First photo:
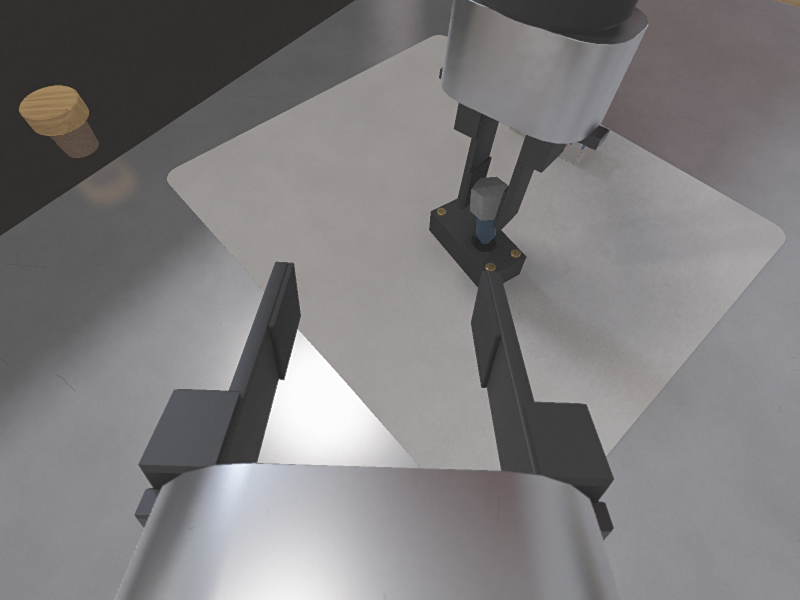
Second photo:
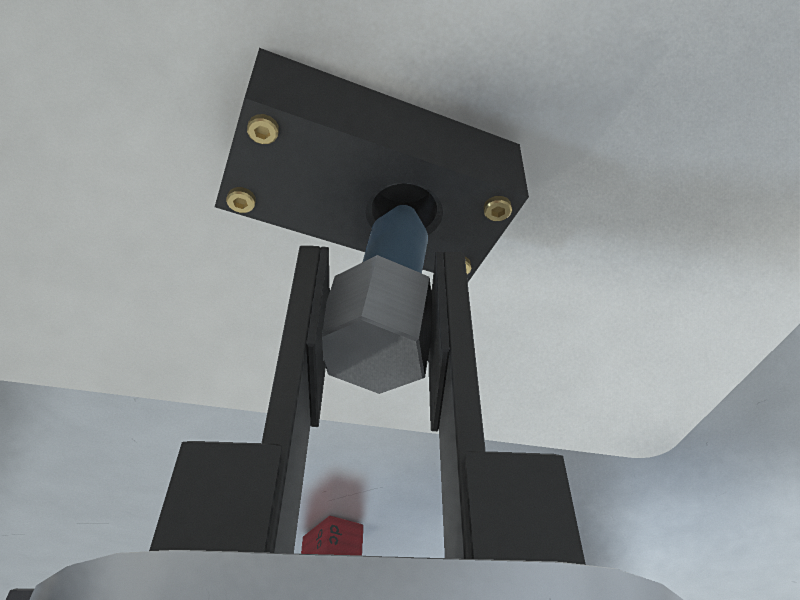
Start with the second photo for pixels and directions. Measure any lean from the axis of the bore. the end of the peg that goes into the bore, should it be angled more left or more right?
left
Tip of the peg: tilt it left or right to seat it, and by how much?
Left by 7.8°
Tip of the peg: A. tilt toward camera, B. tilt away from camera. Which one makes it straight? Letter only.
A
